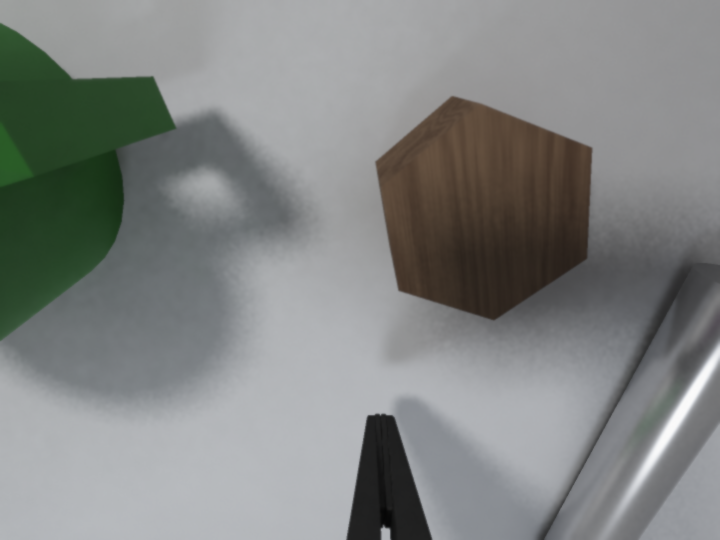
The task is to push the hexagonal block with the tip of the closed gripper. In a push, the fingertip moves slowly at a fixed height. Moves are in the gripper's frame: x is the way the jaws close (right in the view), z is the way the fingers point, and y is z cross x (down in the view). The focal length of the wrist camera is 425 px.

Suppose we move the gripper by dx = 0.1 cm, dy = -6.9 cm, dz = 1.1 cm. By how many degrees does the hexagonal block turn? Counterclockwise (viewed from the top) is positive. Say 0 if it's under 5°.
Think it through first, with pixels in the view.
The push goes from [379, 423] to [395, 220].
In the view, it goes mostly up.
The center of mass is at [472, 206]. Projected to the push's height, it's at [481, 216].
The push's line passes left of the center of mass.
Pushing up, left of the center of mass, turns it clockwise.
Answer: -30

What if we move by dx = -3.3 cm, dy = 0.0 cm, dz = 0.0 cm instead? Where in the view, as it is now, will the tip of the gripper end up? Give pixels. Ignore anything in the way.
[277, 422]

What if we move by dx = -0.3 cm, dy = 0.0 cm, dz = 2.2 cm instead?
[368, 371]
